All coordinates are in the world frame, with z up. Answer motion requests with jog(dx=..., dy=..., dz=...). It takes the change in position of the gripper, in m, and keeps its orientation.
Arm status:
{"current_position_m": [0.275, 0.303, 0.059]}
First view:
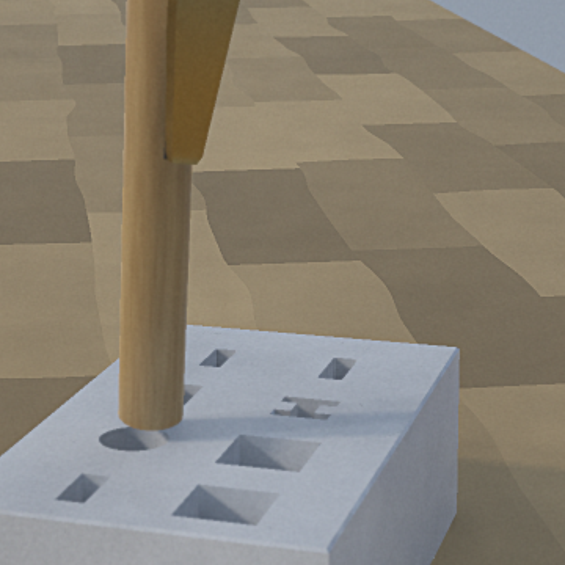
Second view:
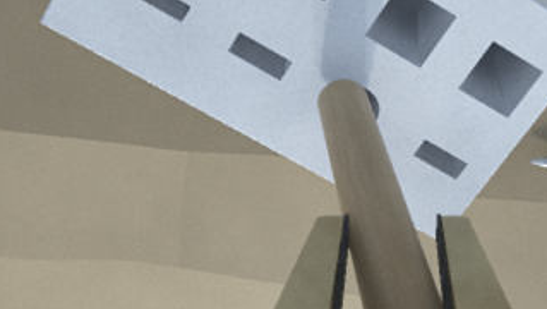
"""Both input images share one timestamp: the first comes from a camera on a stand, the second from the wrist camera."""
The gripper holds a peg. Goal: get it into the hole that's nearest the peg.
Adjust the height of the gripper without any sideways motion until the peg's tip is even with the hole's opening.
jog(dx=0.000, dy=0.000, dz=-0.003)

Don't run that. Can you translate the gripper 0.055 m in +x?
jog(dx=0.055, dy=0.000, dz=0.000)
